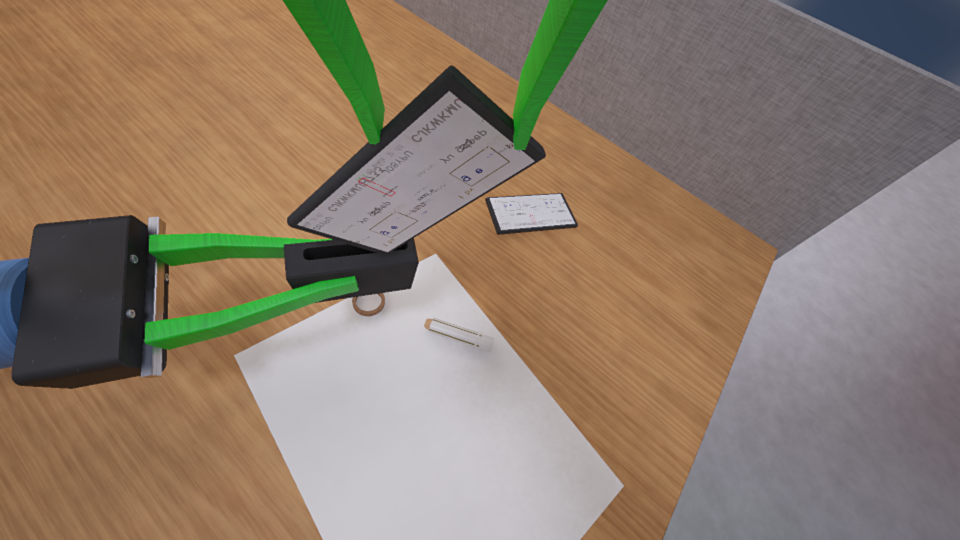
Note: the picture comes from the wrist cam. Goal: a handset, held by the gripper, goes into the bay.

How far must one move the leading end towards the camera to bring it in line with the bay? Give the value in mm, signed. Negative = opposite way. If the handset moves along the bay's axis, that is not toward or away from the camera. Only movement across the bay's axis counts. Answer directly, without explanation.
-1.0
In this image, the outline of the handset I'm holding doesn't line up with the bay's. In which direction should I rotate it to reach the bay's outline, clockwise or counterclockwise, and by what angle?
Counterclockwise, 7°.
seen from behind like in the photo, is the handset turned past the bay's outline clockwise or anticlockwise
clockwise
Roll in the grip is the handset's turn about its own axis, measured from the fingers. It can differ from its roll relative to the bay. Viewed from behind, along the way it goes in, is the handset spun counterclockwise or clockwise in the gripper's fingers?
counterclockwise
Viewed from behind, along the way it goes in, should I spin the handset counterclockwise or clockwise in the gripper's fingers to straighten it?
clockwise
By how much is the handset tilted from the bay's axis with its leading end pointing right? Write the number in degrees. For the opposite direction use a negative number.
-35
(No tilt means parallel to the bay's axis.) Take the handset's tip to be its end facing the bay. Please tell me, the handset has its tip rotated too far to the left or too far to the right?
Too far to the left.
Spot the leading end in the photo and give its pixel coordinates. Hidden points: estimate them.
(342, 237)
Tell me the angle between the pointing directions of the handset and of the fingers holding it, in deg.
47 degrees
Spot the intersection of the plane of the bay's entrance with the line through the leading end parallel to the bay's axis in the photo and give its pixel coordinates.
(344, 251)
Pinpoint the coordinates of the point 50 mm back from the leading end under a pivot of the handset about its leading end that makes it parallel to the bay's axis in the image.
(334, 192)
